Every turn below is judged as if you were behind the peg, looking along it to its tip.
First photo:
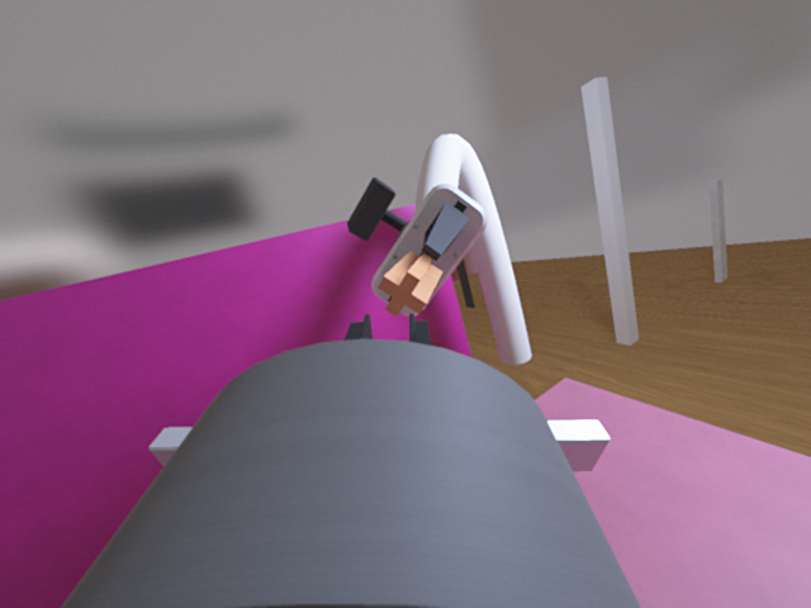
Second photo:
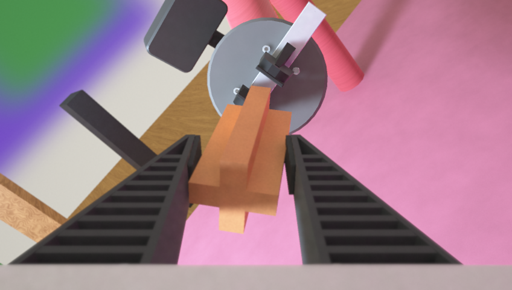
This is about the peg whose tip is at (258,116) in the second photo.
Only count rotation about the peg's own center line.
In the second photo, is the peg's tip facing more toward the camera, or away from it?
Away

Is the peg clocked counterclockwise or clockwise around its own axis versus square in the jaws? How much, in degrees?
Clockwise, 3°

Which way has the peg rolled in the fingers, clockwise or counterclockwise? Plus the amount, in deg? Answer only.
Clockwise, 3°
